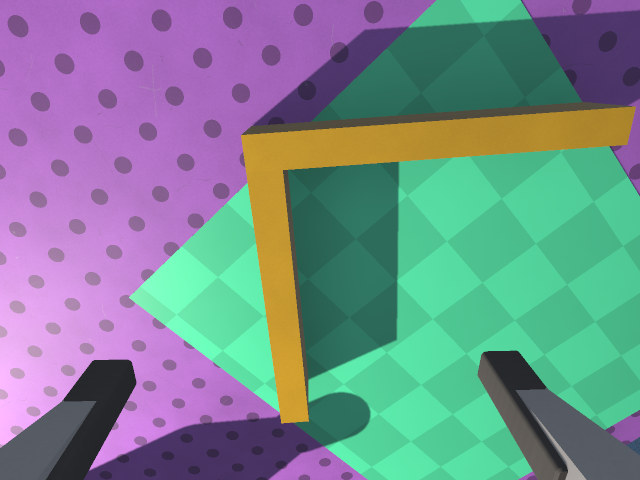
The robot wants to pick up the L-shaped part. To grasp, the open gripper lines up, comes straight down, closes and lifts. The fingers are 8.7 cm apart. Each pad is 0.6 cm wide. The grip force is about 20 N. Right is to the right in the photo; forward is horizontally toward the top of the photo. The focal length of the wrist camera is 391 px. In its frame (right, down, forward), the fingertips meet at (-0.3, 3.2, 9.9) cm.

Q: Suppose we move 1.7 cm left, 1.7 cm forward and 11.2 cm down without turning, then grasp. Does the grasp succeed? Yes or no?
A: Yes

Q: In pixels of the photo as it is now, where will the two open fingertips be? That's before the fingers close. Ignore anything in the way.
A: (184, 188) and (359, 186)

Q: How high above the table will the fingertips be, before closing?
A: 1.0 cm

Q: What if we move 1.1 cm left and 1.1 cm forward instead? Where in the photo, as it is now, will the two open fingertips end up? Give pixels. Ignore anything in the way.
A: (81, 337) and (442, 330)

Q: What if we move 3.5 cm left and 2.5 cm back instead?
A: (21, 448) and (341, 438)

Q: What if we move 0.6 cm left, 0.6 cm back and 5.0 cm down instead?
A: (174, 292) and (406, 288)

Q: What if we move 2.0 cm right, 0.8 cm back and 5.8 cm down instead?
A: (248, 284) and (465, 281)

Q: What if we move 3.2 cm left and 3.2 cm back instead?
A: (40, 465) and (352, 455)

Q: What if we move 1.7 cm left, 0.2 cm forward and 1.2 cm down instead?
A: (88, 336) and (402, 330)

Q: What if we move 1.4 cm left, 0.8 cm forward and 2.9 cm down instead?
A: (122, 286) and (401, 282)
